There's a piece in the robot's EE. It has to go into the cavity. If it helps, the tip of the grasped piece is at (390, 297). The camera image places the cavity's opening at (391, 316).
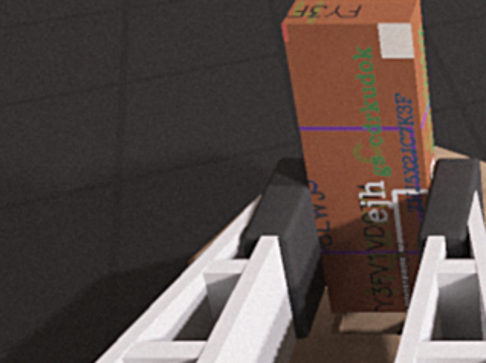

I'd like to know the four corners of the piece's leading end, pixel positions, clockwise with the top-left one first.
(341, 282), (447, 282), (440, 313), (331, 313)

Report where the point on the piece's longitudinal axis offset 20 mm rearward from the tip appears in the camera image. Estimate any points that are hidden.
(376, 191)

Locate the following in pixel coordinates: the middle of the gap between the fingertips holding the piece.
(385, 207)

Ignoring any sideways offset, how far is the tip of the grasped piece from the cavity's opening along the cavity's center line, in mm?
4.2 mm

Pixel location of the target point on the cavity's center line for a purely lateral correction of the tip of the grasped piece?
(390, 295)

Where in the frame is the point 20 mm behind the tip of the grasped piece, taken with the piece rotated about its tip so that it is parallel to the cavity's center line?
(384, 189)

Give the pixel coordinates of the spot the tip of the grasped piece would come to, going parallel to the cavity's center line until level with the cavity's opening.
(391, 318)

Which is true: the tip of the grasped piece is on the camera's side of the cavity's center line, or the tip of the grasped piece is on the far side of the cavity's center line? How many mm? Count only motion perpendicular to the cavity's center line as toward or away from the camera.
0.4 mm to the camera's side

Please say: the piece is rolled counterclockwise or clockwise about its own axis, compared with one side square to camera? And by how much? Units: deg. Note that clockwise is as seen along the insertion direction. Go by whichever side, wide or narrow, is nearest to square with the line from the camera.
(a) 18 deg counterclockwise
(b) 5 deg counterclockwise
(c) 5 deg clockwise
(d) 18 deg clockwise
d

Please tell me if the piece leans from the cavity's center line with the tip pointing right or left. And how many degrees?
3 deg right
